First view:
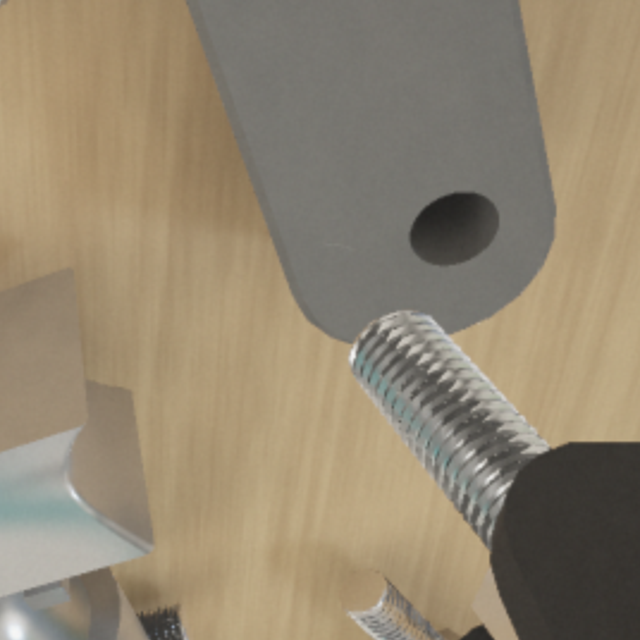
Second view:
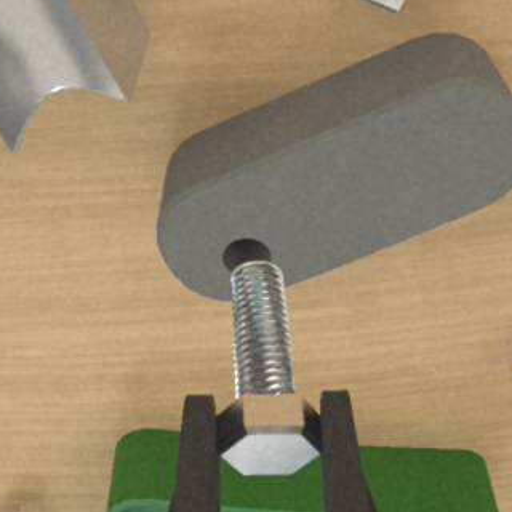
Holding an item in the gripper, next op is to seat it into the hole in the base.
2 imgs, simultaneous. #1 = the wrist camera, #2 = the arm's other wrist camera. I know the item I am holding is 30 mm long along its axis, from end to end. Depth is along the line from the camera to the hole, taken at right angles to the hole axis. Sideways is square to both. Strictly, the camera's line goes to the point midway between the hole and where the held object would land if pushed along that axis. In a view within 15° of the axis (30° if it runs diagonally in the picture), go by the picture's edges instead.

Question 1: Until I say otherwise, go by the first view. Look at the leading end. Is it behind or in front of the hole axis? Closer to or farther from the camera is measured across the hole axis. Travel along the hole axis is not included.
in front
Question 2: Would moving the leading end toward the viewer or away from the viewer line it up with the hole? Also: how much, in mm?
8.8 mm away
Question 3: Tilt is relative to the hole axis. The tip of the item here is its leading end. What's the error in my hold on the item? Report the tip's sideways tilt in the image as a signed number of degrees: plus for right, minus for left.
-11°
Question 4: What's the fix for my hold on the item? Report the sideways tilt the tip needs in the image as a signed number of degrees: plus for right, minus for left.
11°
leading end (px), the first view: [390, 346]
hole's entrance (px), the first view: [454, 229]
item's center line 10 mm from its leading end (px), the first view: [454, 421]
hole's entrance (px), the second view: [246, 258]
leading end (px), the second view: [257, 276]
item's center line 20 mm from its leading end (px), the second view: [265, 389]
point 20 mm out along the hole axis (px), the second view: [246, 333]
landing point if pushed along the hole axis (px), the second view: [256, 197]
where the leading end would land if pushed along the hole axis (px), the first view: [329, 211]
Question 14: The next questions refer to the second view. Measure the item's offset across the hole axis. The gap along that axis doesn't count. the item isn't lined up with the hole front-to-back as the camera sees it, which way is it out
forward, toward the camera
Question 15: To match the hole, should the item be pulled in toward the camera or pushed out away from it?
Pushed out
